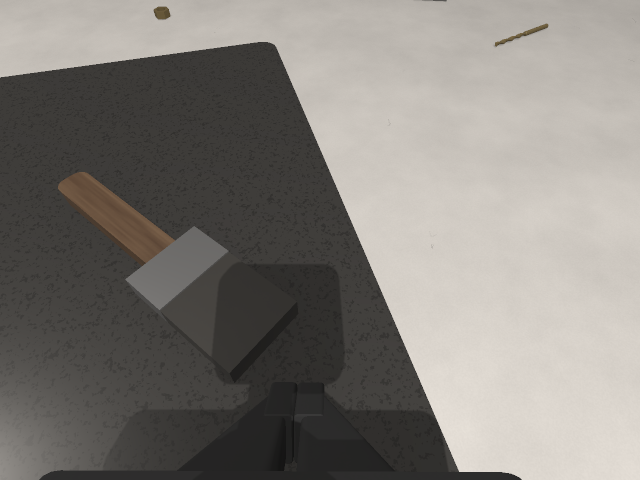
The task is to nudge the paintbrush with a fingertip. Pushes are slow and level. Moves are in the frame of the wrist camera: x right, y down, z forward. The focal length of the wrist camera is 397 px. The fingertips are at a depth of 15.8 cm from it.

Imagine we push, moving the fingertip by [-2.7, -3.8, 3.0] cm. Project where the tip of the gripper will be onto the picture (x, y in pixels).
[245, 297]

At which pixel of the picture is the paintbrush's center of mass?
[171, 263]

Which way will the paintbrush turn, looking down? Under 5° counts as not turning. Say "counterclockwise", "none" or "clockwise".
counterclockwise
